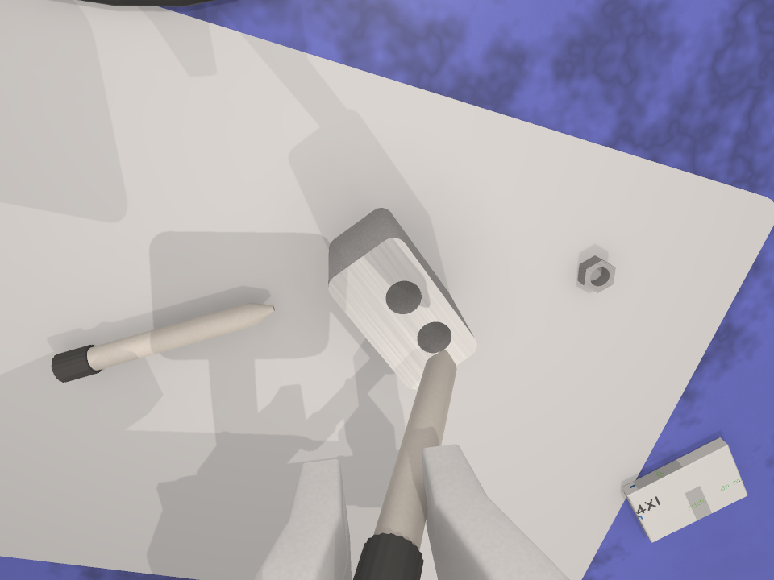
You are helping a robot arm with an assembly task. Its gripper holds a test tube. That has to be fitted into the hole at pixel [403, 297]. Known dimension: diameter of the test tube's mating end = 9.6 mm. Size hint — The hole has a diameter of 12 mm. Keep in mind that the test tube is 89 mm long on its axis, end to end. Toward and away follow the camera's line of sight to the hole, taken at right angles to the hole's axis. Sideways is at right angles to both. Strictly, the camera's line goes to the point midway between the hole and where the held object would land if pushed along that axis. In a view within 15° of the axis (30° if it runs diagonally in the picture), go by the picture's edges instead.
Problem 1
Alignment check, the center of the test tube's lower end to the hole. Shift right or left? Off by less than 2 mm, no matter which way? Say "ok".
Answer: left
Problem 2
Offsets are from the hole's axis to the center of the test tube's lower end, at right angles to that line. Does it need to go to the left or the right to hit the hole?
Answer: left
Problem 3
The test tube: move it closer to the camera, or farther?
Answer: Closer
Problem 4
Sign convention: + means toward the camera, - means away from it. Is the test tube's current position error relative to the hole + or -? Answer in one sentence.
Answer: The error is -.
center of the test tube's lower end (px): (444, 353)
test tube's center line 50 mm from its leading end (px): (416, 463)
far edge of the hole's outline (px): (409, 312)
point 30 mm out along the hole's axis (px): (417, 337)
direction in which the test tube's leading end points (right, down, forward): [0.23, -0.41, 0.88]
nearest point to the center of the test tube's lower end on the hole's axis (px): (409, 314)
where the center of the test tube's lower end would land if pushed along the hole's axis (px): (436, 333)
